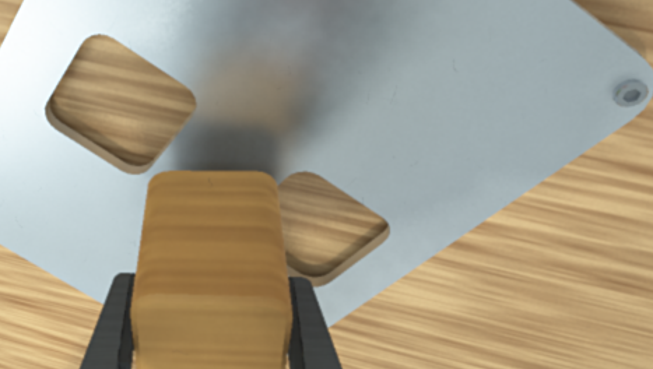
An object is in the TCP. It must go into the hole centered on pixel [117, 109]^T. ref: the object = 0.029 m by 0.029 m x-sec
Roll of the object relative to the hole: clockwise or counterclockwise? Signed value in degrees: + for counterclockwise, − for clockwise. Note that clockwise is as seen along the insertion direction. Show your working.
Across its leading end, its midline runs from (154, 217) to (269, 218)
Matched to the hole, that would run from (163, 192) to (257, 242)
So it's rolled about 35° counterclockwise
Answer: 35
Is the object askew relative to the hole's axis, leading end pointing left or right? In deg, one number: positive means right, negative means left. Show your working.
Leading end at (211, 217)
30 mm back along its center line: (210, 315)
If it were straight, that would be at (190, 312)
The difference has a component of 19.2 px right
At about 5.05 px/mm, that's 19.2 / 5.05 = 3.8 mm
Its back end leans asin(3.8 / 30) = 7° that way, so its leading end points left
Answer: -7
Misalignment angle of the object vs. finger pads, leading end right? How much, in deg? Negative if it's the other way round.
0
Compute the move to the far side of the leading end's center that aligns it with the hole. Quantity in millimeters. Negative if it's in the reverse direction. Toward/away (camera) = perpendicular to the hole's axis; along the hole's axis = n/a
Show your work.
Leading end at (211, 217), hole at (117, 109)
Gap along the axis ≈ 9.6 mm
Pushed straight in, it lands at (216, 193)
Its miss has a component of 48.1 px to the far side
Scale that way ≈ 3.42 px/mm
Offset = 48.1 / 3.42 = 14.1 mm
Answer: -14.1
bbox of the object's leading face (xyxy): [152, 171, 273, 259]
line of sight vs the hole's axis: 34°
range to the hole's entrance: 15.1 cm
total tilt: 7°
